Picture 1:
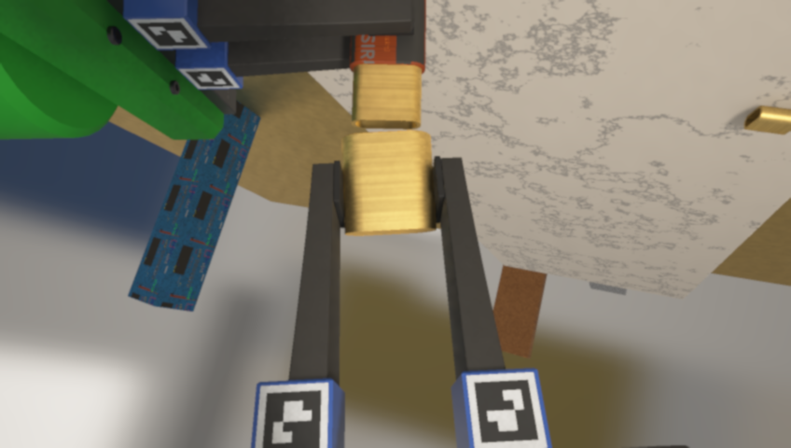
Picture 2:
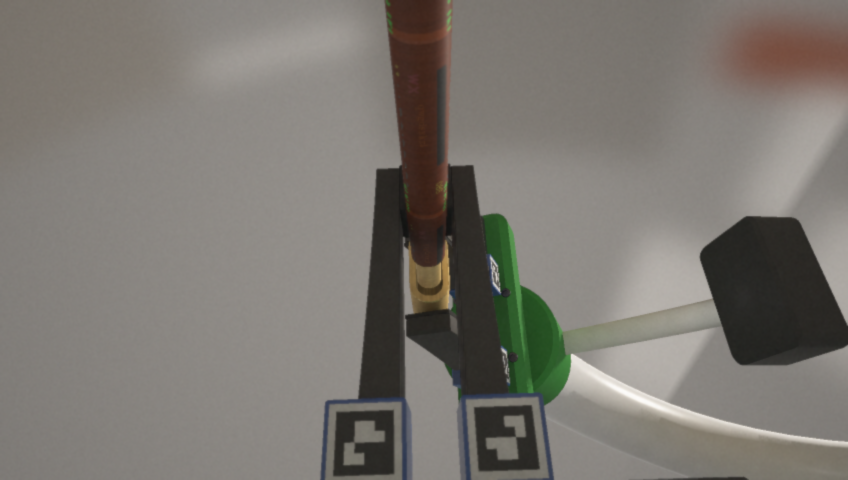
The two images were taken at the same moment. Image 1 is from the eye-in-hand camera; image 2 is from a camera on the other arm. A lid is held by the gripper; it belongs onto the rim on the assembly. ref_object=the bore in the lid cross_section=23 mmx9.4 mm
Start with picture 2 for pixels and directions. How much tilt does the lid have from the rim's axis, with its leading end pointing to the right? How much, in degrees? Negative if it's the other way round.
0
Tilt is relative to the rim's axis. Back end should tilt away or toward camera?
toward
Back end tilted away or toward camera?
away
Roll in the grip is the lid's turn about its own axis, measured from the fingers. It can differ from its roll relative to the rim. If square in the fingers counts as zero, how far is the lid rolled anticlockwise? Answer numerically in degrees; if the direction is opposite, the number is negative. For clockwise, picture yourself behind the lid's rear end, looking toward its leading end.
0
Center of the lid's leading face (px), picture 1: (386, 138)
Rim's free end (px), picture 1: (386, 124)
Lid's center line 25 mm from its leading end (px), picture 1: (390, 218)
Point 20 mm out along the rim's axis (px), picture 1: (384, 187)
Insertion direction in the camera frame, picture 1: [0.02, -0.99, 0.12]
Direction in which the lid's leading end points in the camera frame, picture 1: [-0.05, -0.99, 0.12]
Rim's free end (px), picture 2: (428, 259)
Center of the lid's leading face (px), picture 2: (428, 264)
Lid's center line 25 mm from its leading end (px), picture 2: (429, 288)
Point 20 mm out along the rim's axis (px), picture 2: (429, 282)
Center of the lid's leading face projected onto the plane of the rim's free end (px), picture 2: (428, 259)
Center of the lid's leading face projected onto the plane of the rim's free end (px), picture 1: (386, 124)
